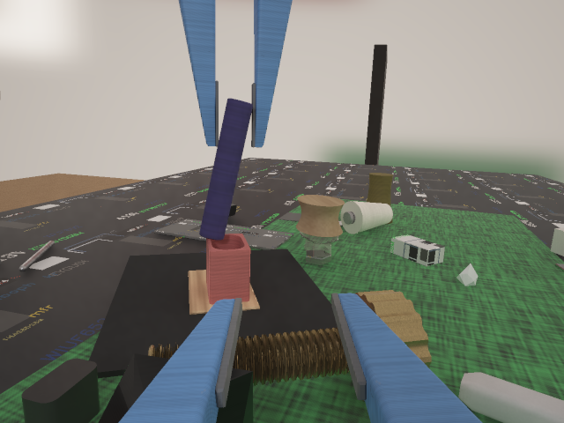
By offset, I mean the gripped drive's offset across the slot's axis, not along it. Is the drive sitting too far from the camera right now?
Yes
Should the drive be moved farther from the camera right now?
No
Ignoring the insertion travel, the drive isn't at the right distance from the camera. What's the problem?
It's too far from the camera.
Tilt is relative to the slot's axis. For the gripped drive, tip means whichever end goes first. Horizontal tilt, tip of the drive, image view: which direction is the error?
Left
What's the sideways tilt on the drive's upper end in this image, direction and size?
Right, 12°
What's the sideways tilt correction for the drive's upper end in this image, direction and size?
Left, 12°
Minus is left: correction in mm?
10 mm
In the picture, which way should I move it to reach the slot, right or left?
right
